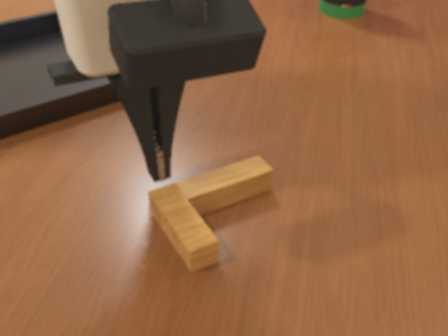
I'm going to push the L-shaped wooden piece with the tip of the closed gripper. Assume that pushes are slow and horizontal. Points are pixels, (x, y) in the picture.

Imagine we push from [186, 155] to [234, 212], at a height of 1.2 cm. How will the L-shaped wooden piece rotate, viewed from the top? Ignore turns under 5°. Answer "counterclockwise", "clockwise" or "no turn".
clockwise
